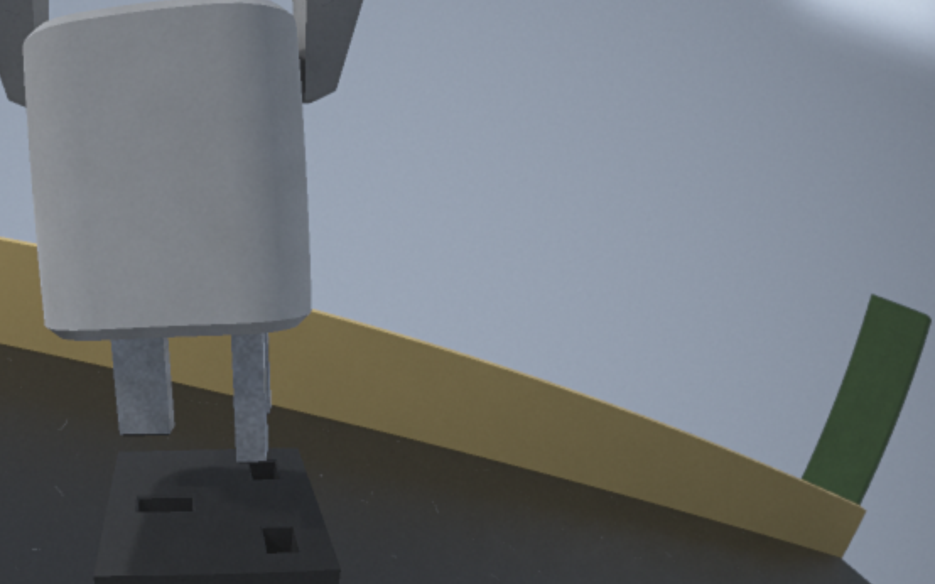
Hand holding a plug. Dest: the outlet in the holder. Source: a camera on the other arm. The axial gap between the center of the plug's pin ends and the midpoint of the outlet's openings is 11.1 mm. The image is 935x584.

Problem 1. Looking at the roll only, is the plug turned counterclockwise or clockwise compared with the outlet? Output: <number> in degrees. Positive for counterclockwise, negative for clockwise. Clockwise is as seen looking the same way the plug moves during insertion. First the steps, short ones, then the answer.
Across its tip, its midline runs from x=123, y=433 to x=269, y=430
Matched to the outlet, that would run from x=121, y=436 to x=268, y=427
So it's rolled about 8° clockwise
Answer: -8

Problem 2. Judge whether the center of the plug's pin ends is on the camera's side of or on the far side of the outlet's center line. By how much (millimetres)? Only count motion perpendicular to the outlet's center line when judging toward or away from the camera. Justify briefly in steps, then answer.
Tip at x=194, y=432, outlet at x=212, y=502
Gap along the axis ≈ 11.1 mm
Pushed straight in, it lands at x=196, y=494
Its miss has a component of 7.8 px away from the camera
Scale that way ≈ 3.07 px/mm
Offset = 7.8 / 3.07 = 2.5 mm
Answer: far side, 2.5 mm

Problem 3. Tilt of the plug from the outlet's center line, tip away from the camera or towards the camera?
towards

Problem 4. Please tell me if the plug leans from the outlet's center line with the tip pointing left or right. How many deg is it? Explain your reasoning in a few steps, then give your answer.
Tip at x=194, y=432
50 mm back along its center line: x=173, y=102
If it were straight, that would be at x=187, y=97
The difference has a component of 15.2 px left
At about 7.15 px/mm, that's 15.2 / 7.15 = 2.1 mm
Its rear end leans asin(2.1 / 50) = 2° that way, so its tip points right
Answer: right, 2 degrees

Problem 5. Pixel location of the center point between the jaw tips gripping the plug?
x=172, y=101

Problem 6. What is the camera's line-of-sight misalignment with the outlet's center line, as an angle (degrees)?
60 degrees

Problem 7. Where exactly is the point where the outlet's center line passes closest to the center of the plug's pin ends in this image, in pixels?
x=212, y=438
